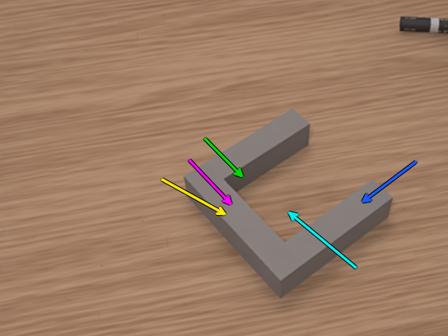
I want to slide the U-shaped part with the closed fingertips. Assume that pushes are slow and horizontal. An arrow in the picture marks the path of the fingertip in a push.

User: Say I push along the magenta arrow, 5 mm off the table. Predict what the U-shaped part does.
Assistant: It slides, and turns counterclockwise by about 10° (seen from above).
